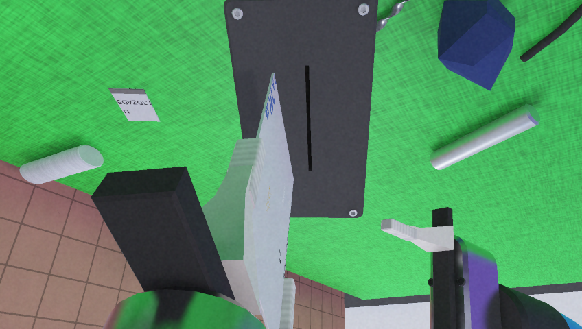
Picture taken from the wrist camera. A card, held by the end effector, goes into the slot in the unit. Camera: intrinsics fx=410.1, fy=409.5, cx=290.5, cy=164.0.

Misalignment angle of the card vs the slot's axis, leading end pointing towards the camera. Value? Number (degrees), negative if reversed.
0
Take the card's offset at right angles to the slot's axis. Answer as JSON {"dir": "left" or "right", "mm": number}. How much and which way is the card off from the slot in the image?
{"dir": "left", "mm": 10.6}
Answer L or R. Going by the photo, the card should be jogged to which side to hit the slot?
R
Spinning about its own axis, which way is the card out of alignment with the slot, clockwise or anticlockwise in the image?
It's out anticlockwise.
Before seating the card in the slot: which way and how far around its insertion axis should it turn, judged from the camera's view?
clockwise 5°
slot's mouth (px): [308, 122]
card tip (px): [283, 130]
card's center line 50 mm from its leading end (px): [272, 208]
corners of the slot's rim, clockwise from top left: [305, 67], [309, 67], [311, 169], [308, 170]
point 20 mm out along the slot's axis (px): [307, 147]
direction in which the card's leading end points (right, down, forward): [0.06, -0.59, 0.80]
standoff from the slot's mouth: 8.8 mm
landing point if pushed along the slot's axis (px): [285, 120]
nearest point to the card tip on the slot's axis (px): [308, 133]
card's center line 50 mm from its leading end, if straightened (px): [272, 208]
